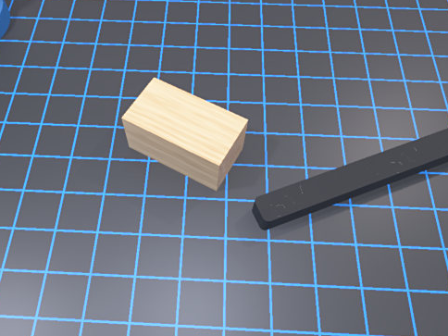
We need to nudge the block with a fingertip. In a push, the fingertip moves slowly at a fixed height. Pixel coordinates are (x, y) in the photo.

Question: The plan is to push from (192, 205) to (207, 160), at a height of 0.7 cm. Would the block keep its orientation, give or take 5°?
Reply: No.
